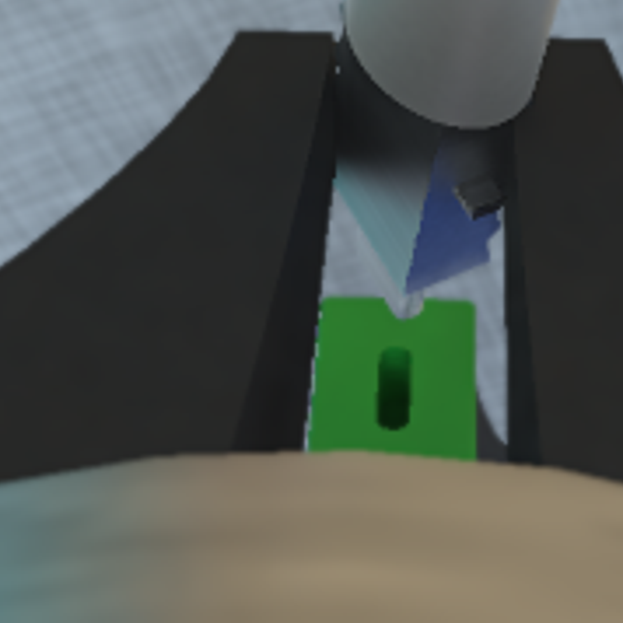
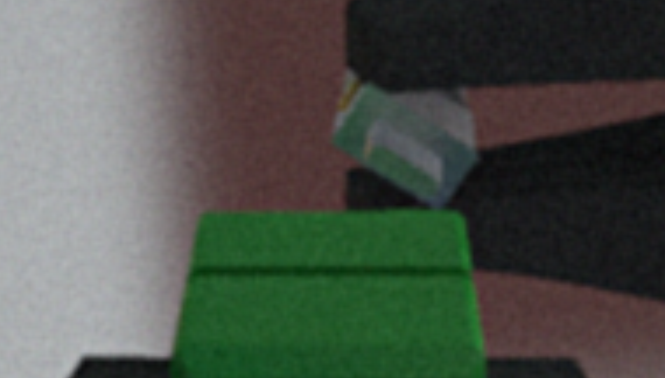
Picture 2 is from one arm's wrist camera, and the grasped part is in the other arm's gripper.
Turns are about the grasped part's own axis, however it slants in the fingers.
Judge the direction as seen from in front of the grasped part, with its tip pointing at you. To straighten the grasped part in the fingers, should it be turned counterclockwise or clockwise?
Counterclockwise

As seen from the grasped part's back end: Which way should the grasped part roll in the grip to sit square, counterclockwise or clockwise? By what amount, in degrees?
31.3° clockwise

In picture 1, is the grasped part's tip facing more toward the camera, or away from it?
Away

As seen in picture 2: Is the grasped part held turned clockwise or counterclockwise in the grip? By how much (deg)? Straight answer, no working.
31.3° clockwise
